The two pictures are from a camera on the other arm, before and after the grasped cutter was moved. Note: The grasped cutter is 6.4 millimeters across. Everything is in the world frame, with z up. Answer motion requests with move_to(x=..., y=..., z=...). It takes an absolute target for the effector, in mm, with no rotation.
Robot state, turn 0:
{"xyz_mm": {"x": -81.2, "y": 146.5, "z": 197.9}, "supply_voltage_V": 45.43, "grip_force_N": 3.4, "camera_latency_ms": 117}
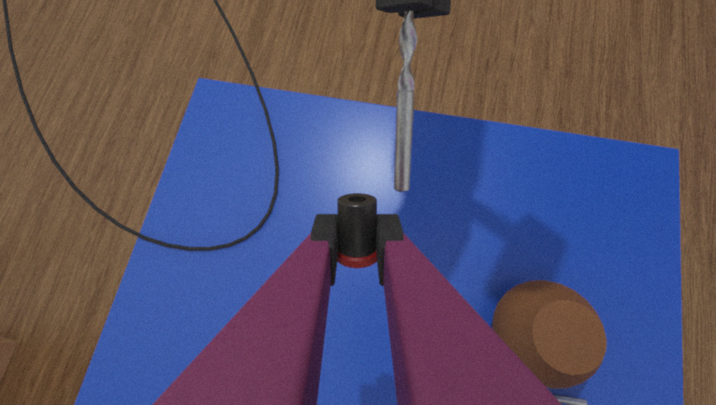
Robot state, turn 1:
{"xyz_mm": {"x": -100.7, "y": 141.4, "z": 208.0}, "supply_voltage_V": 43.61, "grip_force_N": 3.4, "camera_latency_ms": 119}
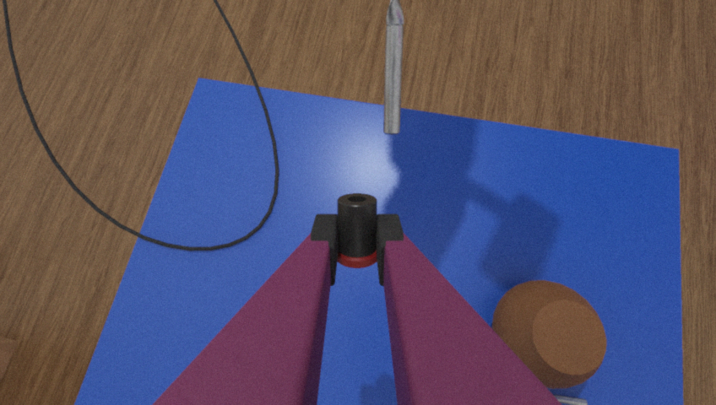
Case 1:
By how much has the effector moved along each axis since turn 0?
{"x": -19.5, "y": -5.1, "z": 10.1}
